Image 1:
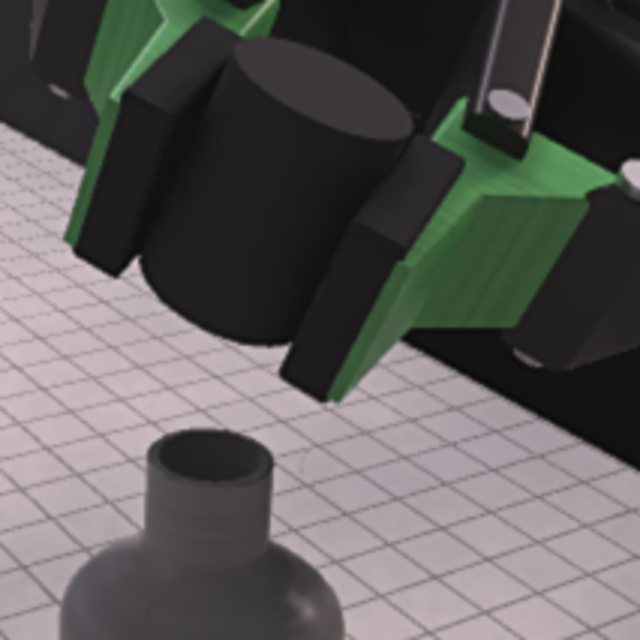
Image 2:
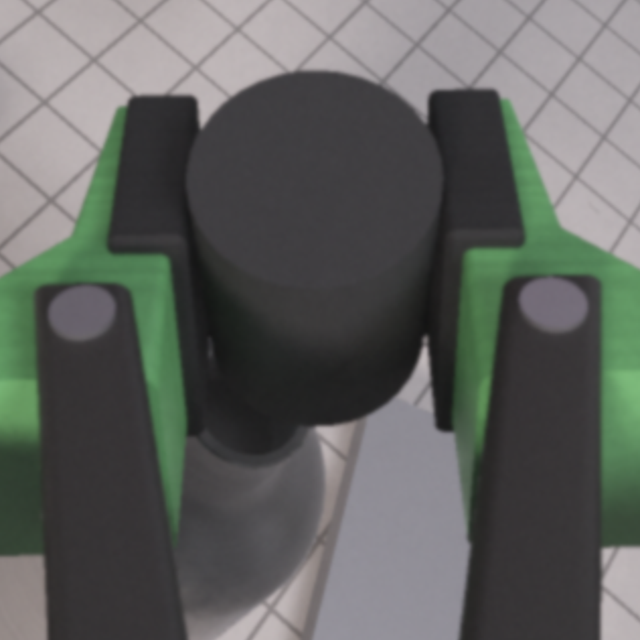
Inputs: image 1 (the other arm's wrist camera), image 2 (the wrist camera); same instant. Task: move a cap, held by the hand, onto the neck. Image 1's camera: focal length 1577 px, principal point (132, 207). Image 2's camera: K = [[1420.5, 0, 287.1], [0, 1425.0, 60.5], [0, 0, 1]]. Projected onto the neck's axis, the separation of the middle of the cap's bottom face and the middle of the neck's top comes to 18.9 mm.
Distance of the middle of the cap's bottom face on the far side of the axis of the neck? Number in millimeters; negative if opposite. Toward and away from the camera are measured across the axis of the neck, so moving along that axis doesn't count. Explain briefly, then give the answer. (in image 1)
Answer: Image 1: bottom at (222, 292), neck at (210, 456)
Image 2: bottom at (317, 325), neck at (248, 398)
Let g be the gap along the axis, d the offset away from image 1's camera, and s the offset to the right in image 1
s ≈ 0.3 mm
In image 1 it looks 17.0 mm out along the axis: 0.89 g + 0.46 d = 17.0
In image 2 it looks 0.3 mm across the axis (right is positive): 0.83 d - 0.55 s = 0.3
Solving: g = 18.8 mm, d = 0.6 mm
Answer: 0.6
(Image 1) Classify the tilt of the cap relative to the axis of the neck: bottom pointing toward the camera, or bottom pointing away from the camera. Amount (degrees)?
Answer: Away, 8°
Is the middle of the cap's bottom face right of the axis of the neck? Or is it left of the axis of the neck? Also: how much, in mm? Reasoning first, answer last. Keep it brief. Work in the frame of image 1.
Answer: Bottom at (222, 292), neck at (210, 456)
Gap along the axis ≈ 18.9 mm
Pushed straight on, it lands at (213, 453)
Its miss has a component of 2.9 px right
Scale that way ≈ 9.23 px/mm
Offset = 2.9 / 9.23 = 0.3 mm
Answer: Right, 0.3 mm
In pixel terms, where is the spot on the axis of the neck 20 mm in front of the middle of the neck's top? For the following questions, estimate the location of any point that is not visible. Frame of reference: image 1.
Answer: (219, 284)
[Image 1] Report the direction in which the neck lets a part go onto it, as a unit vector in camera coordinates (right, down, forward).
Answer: [-0.03, 0.95, 0.32]
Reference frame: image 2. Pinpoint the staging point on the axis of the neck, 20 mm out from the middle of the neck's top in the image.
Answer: (323, 314)
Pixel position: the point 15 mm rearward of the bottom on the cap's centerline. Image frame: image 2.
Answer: (315, 241)
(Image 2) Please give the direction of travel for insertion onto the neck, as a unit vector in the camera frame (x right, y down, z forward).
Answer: [-0.35, 0.55, 0.76]
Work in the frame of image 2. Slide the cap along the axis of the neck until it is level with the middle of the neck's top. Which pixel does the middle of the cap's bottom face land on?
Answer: (247, 404)
